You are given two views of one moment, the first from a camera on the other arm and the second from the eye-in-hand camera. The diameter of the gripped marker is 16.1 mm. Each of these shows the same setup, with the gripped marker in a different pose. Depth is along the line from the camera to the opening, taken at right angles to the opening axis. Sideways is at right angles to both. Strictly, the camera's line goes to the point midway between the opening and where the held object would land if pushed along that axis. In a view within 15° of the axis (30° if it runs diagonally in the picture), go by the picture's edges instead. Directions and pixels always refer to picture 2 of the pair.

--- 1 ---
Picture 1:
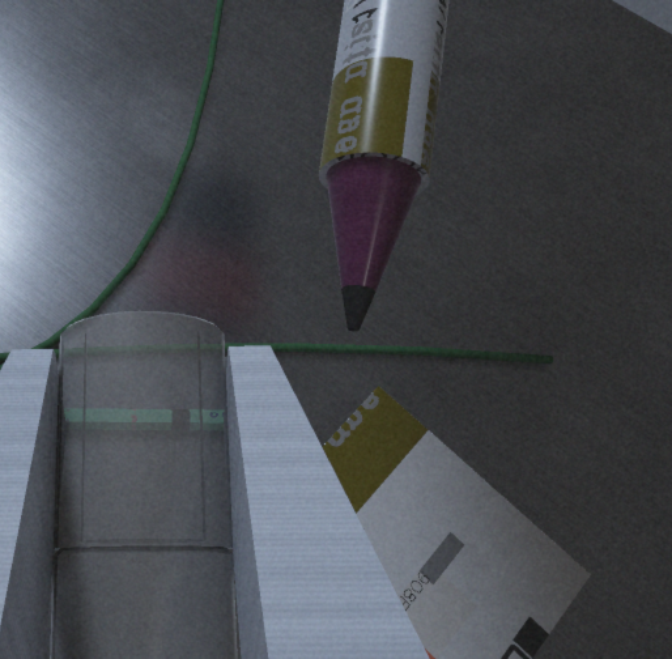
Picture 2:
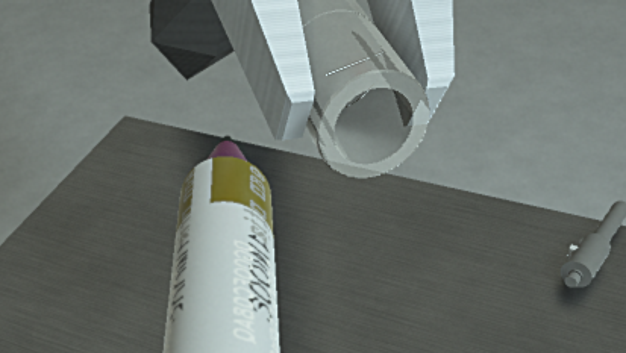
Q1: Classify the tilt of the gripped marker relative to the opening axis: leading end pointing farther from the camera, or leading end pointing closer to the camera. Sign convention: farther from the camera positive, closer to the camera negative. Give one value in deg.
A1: 9
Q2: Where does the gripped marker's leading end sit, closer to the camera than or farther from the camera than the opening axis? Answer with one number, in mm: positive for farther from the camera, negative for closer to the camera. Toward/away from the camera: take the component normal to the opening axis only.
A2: -14.5
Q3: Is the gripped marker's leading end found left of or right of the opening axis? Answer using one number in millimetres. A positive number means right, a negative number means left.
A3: -26.7
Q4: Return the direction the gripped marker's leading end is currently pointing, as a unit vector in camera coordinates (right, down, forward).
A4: [0.01, -0.66, 0.75]
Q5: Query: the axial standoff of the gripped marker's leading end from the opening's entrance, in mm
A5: 0.3 mm

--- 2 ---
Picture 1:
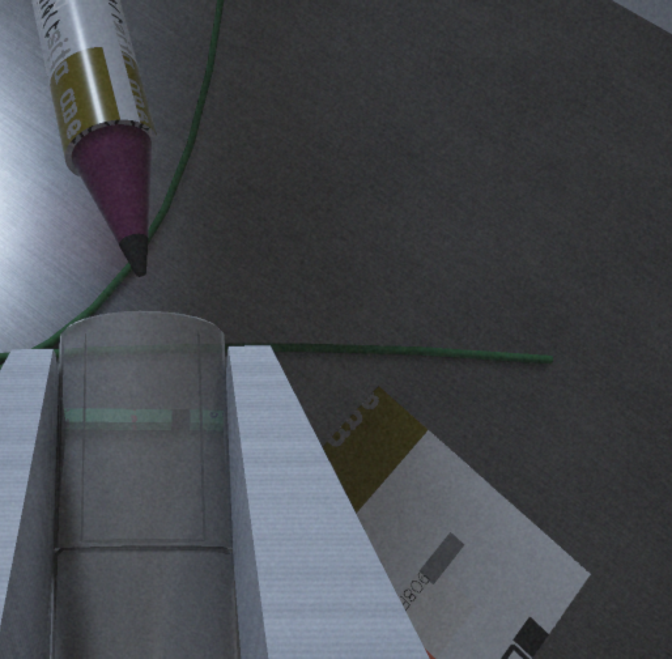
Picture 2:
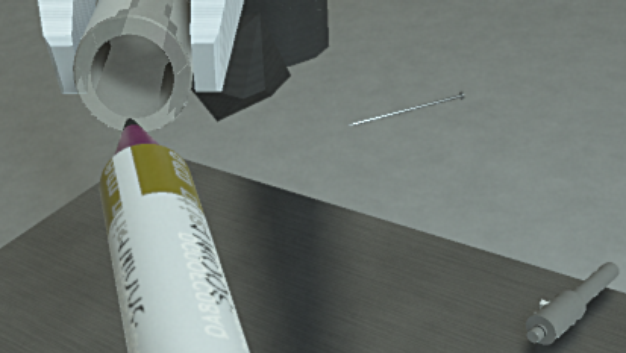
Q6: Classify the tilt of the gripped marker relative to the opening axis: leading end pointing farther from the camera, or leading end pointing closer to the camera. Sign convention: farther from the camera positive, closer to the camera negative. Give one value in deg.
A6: -1
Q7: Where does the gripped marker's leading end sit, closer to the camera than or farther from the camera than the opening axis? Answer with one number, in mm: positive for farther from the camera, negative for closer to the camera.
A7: 4.1
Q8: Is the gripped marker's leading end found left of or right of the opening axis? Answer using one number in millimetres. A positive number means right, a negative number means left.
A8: 1.8
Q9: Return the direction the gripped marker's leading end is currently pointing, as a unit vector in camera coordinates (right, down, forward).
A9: [-0.20, -0.68, 0.70]
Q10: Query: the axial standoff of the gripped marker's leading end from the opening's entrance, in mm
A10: 11.8 mm

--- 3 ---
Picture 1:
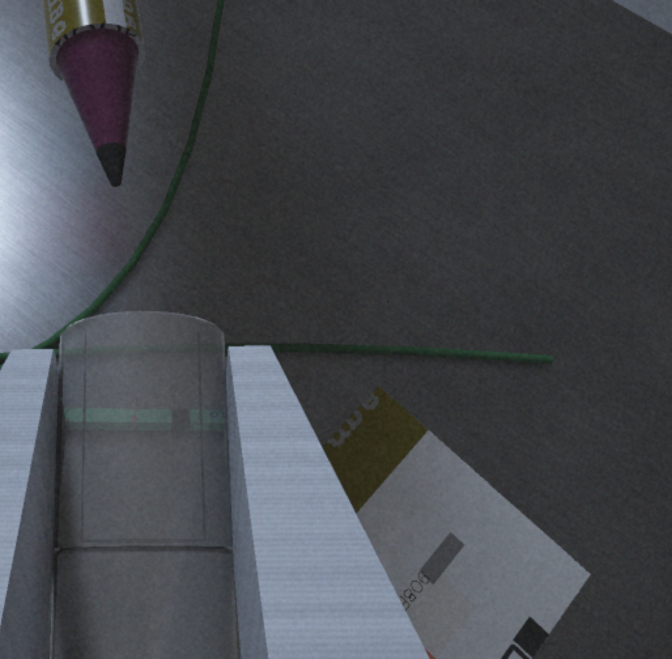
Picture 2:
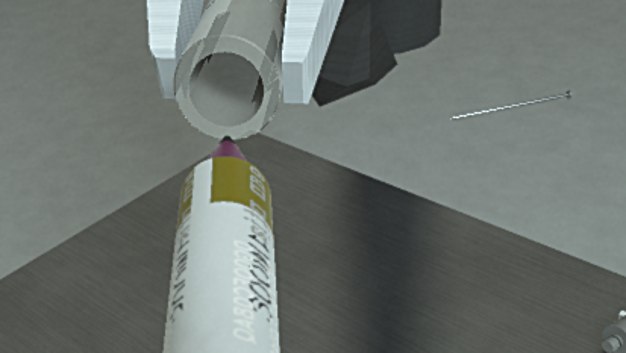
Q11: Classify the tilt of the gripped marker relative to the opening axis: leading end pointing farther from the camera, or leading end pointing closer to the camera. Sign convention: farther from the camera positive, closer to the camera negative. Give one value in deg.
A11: 3
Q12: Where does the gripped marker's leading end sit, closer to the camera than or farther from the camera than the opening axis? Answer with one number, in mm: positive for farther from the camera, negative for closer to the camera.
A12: -1.7
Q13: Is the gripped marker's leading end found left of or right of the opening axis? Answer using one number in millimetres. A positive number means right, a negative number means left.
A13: 3.6
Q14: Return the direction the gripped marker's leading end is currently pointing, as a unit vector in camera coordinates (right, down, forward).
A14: [0.01, -0.66, 0.75]
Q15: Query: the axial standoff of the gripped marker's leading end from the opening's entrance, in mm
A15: 25.1 mm
